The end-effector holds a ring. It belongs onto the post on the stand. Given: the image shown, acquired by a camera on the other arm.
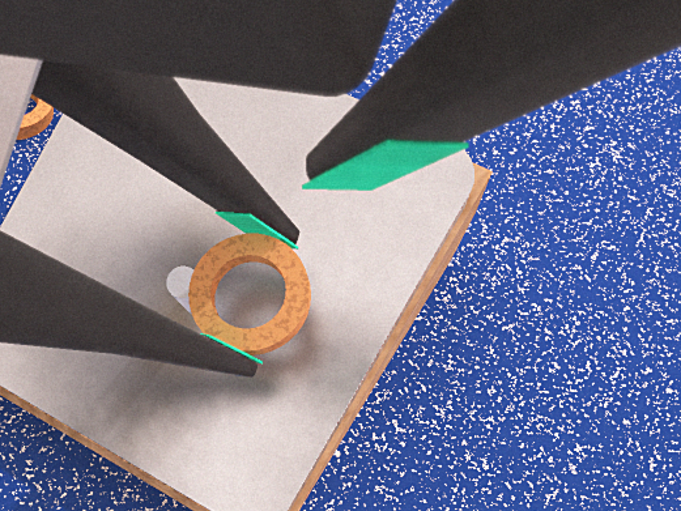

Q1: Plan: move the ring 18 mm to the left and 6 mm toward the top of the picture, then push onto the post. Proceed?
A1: No. Tilt the ring's tail end 2.9 degrees toward the bottom of the picture, pivoting on its leading end. Then make that move, and guide it straight on.
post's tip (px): (182, 282)
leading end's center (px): (251, 297)
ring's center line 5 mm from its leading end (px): (248, 293)
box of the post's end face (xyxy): [166, 266, 198, 298]
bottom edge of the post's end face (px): (182, 298)
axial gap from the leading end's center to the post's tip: 4 mm
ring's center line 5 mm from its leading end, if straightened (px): (249, 294)
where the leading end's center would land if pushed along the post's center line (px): (253, 301)
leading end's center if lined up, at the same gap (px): (179, 278)
